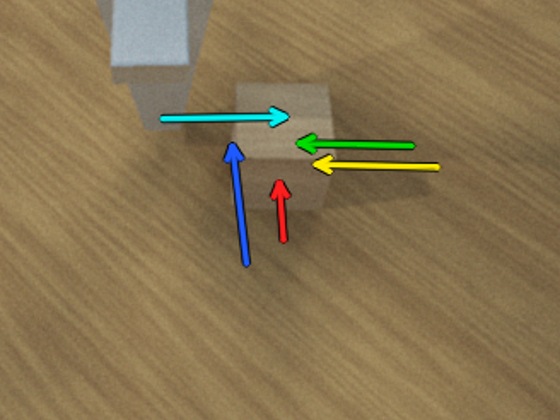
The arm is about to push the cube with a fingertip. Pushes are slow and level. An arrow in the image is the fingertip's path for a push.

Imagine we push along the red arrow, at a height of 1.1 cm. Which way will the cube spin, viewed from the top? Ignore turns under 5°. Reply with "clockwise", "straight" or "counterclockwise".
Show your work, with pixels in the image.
The push goes from (283, 240) to (279, 183).
In the image, it goes mostly up.
The center of mass is at (279, 147). Projected to the push's height, it's at (278, 153).
The push's line passes through the center of mass.
Pushing up, through the center of mass, slides it with almost no turn.
Answer: straight
